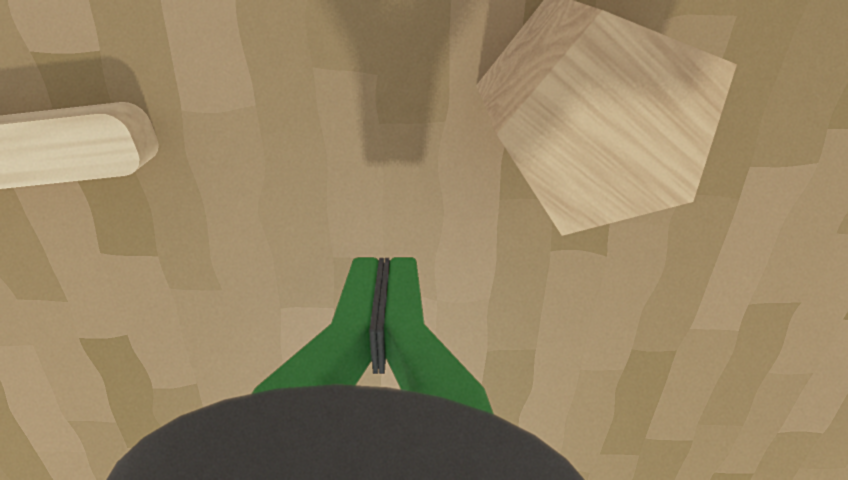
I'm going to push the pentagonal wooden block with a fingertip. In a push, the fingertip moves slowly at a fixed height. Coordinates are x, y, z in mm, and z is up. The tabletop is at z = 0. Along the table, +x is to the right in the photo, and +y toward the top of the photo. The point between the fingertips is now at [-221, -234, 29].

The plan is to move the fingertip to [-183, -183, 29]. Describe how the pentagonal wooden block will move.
It slides, and turns clockwise by about 35° (seen from above).

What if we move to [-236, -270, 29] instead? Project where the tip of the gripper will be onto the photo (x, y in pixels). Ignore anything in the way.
[344, 372]

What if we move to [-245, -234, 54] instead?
[279, 337]

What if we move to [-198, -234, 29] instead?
[466, 277]

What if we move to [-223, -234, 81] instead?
[358, 428]

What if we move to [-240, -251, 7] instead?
[336, 281]
